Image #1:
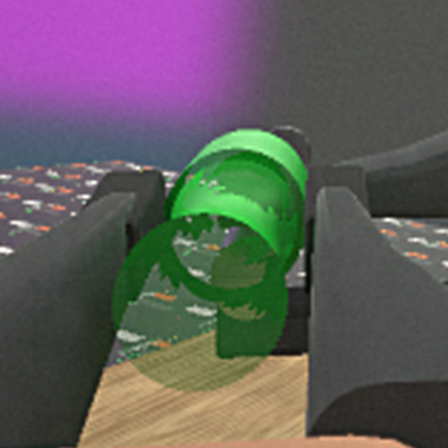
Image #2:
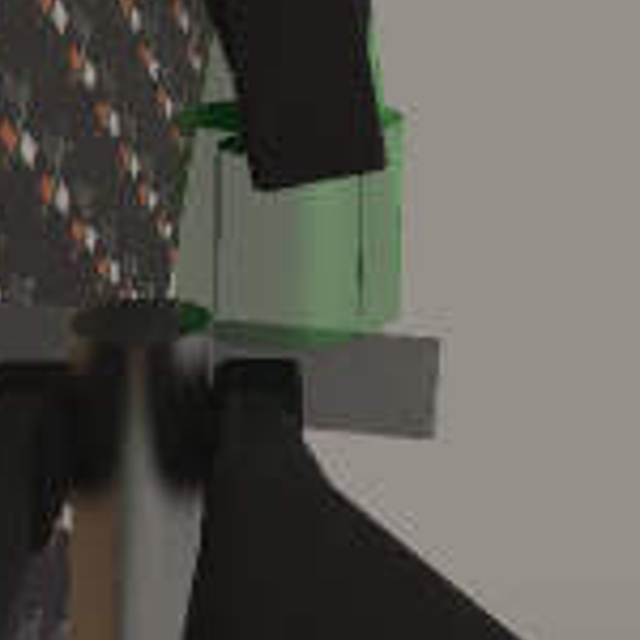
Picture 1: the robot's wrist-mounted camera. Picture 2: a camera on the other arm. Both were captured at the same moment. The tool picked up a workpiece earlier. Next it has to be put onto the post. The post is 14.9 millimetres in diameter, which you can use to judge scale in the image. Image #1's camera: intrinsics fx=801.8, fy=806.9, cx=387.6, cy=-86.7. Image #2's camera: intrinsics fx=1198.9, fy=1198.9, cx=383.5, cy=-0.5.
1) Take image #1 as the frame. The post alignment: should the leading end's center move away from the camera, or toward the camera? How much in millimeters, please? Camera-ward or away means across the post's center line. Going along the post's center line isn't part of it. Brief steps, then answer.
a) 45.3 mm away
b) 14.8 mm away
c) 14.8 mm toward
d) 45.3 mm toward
Image #1: leading end at [247, 194], post at [248, 278]
Image #2: leading end at [288, 309], post at [141, 319]
Let g be the gap along the axis, d the offset away from image #1's camera, and s the offset to the right in image #1
s ≈ -5.6 mm
In image #1 it looks -14.0 mm out along the axis: 0.31 g + 0.95 d + 0.05 s = -14.0
In image #2 it looks 0.4 mm out along the axis: 0.95 g + 0.15 d - 0.29 s = 0.4
Solving: g = 1.0 mm, d = -14.8 mm
=> b
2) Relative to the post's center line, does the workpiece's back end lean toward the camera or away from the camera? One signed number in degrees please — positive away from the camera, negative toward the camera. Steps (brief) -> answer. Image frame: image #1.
If it were straight, the workpiece would be seen about 13° from end-on
It's seen about 13° from end-on
Its back end leans 13 - 13 = 0°
=> 0
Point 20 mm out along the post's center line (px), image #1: [236, 318]
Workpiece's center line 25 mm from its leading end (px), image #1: [232, 228]
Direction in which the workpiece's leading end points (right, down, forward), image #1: [-0.08, 0.12, 0.99]
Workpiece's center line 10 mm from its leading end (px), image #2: [289, 218]
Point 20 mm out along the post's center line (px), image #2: [142, 136]
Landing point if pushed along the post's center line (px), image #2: [288, 318]
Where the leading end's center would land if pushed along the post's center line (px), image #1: [247, 193]
